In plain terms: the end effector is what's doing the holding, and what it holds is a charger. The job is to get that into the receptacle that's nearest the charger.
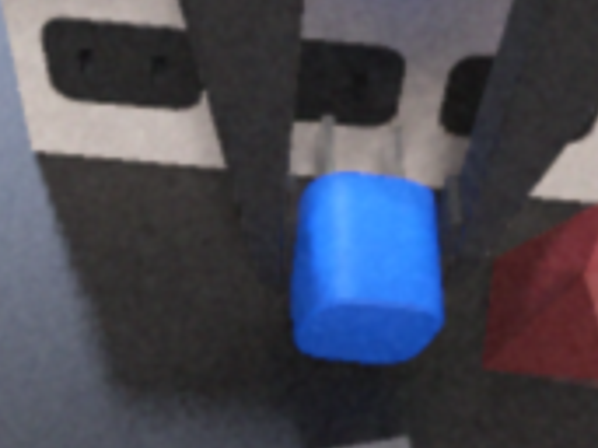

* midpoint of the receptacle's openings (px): (322, 85)
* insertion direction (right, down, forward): [0.08, -0.83, 0.55]
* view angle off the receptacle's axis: 48 deg
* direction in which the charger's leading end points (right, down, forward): [-0.01, -0.88, 0.48]
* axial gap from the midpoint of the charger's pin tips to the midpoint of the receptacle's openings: 3.3 mm
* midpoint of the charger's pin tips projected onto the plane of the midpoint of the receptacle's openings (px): (358, 115)

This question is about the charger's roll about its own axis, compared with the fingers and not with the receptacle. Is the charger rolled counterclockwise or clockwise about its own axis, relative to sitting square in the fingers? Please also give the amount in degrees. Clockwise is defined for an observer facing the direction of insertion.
clockwise, 13 deg

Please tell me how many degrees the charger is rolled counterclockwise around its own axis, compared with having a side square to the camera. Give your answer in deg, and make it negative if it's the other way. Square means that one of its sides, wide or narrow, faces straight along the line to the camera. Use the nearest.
-20

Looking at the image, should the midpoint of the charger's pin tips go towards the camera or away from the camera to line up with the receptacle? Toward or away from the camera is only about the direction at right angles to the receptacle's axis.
towards

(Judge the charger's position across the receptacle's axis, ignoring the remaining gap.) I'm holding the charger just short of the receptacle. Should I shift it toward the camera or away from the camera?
I should shift it toward the camera.

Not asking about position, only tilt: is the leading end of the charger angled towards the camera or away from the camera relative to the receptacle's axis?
towards

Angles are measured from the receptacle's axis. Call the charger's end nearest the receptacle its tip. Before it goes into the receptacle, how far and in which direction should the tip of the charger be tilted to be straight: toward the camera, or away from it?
5° away from the camera

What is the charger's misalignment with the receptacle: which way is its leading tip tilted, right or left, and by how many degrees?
Left, 5 degrees

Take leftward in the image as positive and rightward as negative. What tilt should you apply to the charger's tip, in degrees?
-5°

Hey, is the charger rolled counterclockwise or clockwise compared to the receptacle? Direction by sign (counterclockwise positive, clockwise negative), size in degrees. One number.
-13

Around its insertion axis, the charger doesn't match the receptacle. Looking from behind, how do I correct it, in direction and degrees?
Counter-clockwise by 13°
